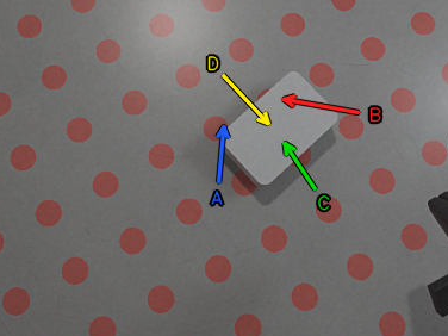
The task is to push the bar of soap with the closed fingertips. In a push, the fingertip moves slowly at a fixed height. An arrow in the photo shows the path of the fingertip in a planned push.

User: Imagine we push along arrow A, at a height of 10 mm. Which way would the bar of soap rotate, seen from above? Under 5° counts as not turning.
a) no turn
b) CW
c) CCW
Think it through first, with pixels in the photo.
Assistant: The push goes from (218, 181) to (223, 127).
In the photo, it goes mostly up.
The center of mass is at (276, 129).
The push's line passes left of the center of mass.
Pushing up, left of the center of mass, turns it clockwise.
Answer: b
